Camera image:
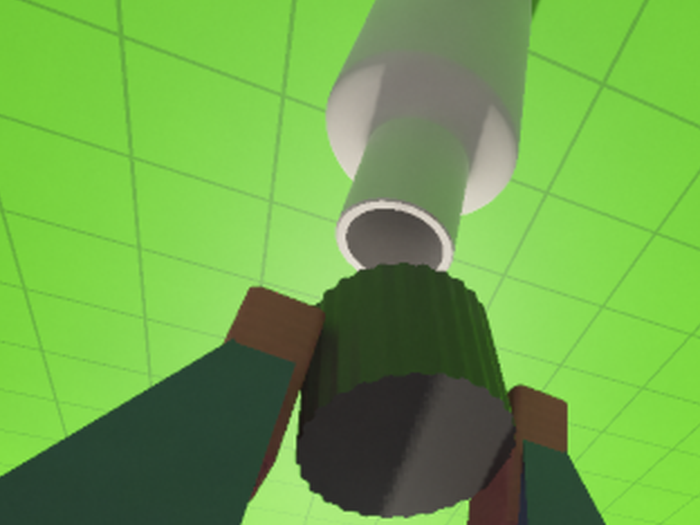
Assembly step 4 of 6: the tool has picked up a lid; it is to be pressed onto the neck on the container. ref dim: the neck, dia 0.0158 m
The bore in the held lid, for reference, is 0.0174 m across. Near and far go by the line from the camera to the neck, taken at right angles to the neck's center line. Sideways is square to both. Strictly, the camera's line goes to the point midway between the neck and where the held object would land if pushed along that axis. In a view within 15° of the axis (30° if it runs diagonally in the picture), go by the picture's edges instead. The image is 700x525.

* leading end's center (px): (401, 336)
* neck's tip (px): (395, 246)
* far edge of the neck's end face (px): (386, 285)
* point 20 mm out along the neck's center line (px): (363, 362)
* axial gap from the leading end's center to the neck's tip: 1.26 cm
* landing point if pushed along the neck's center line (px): (417, 268)

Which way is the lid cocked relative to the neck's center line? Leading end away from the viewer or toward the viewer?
away

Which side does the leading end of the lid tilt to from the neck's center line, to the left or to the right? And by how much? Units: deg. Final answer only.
left, 10 degrees

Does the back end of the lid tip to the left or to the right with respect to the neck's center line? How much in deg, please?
right, 10 degrees

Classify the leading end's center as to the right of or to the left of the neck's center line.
right

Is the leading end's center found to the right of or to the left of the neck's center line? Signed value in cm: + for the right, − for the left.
0.36

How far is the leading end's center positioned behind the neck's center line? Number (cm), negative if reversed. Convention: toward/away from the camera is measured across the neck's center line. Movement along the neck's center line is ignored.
0.30

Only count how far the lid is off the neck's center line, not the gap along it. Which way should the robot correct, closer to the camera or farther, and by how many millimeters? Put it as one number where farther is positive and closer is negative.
-3.0 mm
